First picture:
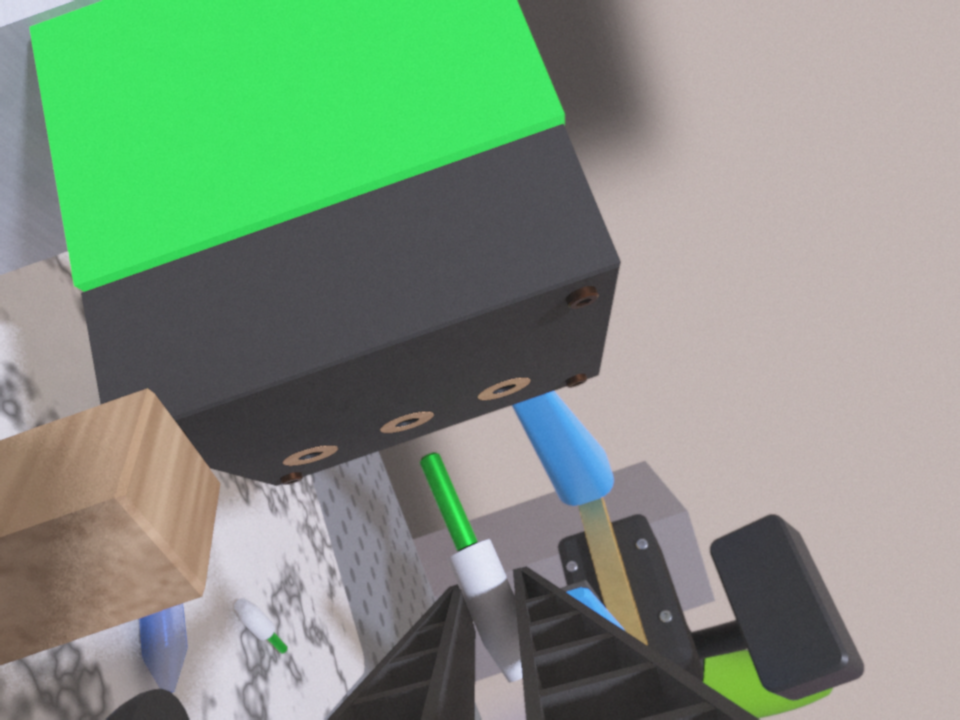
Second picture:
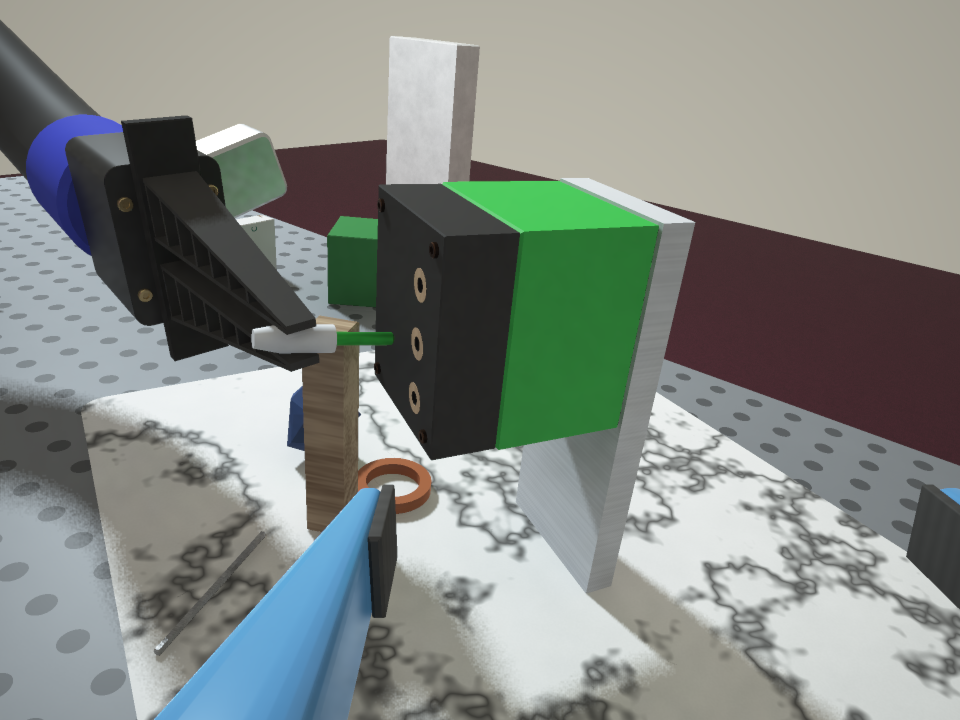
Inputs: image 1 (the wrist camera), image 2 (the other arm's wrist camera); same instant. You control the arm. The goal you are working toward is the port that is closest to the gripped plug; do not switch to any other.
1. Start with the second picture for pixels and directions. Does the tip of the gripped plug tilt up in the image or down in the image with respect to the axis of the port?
Down
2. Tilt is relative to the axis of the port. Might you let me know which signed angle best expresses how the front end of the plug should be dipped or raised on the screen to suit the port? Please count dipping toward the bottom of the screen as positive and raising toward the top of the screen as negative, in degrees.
-5.7°
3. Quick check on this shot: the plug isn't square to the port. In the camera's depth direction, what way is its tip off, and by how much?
Away from the camera, 2.7°
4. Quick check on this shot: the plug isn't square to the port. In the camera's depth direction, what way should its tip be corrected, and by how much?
Toward the camera, 2.7°
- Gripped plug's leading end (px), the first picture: (428,455)
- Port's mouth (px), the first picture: (407,422)
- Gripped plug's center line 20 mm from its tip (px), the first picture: (473,560)
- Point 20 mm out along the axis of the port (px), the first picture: (438,527)
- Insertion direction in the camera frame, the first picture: [-0.31, -0.91, 0.28]
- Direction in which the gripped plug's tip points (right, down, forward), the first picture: [-0.41, -0.87, 0.29]
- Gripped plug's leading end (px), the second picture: (392,338)
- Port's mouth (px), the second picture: (417,344)
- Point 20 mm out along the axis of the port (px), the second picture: (352,351)
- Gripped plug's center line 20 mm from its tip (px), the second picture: (326,338)
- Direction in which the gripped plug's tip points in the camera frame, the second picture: [0.89, -0.02, 0.45]
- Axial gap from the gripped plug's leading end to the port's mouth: 7.4 mm
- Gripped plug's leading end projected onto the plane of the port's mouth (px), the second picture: (416,336)
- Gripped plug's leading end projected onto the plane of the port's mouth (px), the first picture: (416,417)
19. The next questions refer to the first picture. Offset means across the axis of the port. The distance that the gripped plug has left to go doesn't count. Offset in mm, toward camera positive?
1.5 mm
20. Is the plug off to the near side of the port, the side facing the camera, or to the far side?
near
